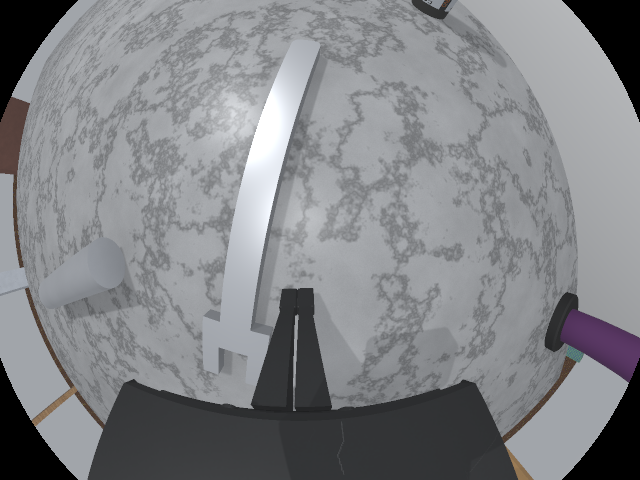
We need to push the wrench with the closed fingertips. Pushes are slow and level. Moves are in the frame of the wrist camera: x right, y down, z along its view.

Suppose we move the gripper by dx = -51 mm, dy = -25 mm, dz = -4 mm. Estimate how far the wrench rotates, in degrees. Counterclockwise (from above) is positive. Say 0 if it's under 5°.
-17
